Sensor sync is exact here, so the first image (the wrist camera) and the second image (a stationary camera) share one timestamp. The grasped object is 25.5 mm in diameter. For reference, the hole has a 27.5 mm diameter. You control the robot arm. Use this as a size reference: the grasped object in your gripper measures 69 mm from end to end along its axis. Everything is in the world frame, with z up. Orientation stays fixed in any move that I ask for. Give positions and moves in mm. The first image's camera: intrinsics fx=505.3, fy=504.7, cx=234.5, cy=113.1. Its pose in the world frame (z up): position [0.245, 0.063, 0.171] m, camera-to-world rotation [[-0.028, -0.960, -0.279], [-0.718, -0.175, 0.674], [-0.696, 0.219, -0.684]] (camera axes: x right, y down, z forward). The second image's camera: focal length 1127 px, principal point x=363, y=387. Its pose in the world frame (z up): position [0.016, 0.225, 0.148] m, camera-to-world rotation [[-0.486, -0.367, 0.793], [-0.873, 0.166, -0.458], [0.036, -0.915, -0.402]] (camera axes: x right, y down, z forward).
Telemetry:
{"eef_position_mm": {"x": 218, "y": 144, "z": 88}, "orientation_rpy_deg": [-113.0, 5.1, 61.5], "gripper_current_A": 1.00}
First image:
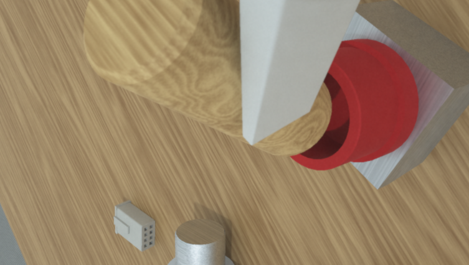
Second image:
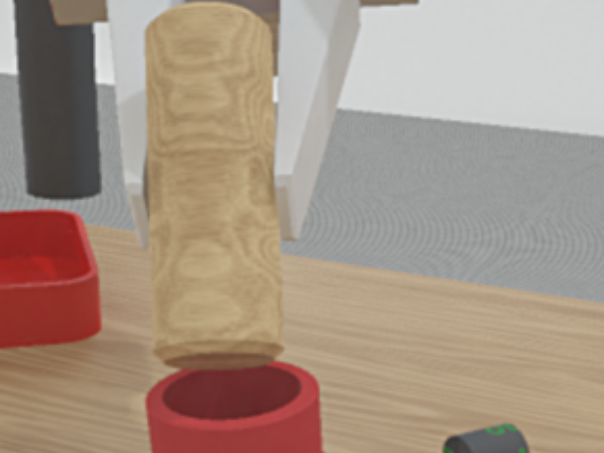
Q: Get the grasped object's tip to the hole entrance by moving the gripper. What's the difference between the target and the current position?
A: {"x": -1, "y": -2, "z": -6}

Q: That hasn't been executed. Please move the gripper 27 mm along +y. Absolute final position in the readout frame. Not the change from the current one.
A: {"x": 218, "y": 171, "z": 88}
